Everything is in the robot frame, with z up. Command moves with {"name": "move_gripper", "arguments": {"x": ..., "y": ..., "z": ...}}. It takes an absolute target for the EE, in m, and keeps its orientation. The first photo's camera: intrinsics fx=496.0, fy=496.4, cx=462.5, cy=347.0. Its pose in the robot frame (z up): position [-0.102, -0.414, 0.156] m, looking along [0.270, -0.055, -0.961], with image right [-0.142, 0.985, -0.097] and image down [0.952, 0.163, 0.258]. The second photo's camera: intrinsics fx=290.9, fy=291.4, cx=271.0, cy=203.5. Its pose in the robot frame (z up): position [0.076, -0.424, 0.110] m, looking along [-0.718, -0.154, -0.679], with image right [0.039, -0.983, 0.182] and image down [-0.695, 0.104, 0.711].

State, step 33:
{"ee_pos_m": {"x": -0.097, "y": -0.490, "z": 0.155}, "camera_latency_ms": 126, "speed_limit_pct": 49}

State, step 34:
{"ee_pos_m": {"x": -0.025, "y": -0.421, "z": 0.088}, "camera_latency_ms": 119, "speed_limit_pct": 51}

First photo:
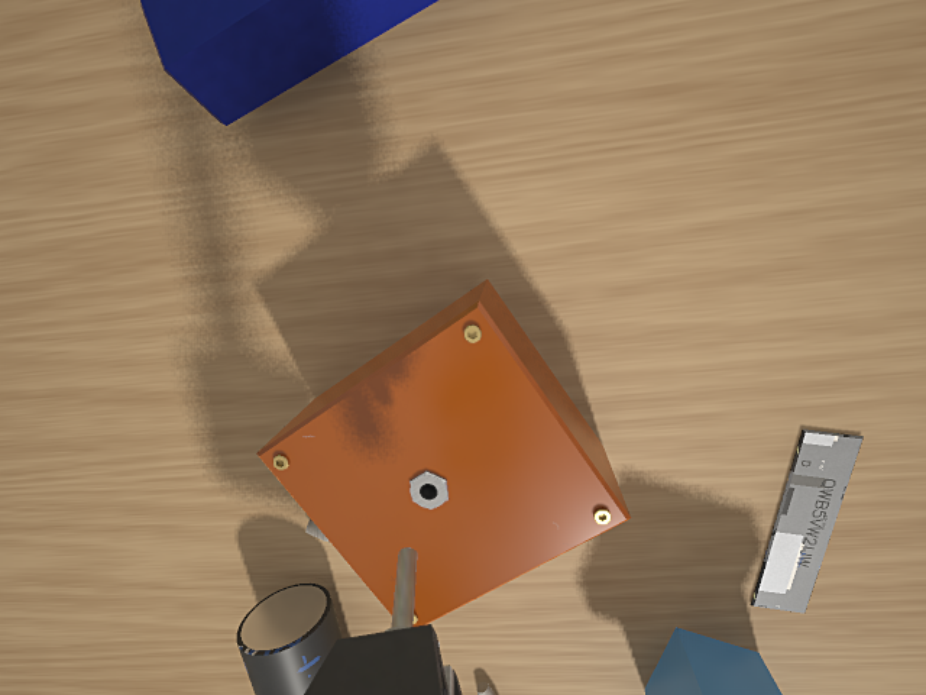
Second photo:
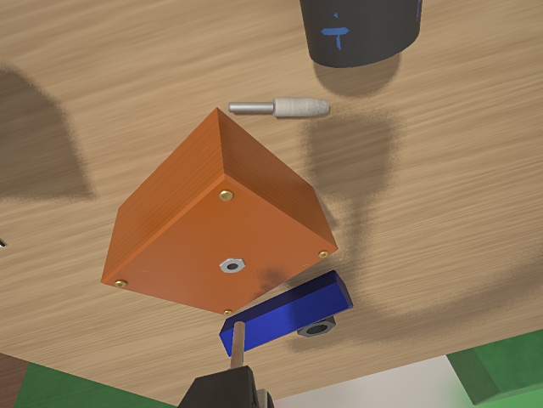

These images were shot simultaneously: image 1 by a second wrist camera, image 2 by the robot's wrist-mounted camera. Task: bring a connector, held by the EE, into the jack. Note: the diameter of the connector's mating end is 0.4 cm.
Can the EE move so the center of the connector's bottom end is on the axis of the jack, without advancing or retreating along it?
{"name": "move_gripper", "arguments": {"x": -0.025, "y": -0.421, "z": 0.088}}

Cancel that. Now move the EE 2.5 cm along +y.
{"name": "move_gripper", "arguments": {"x": -0.025, "y": -0.396, "z": 0.088}}
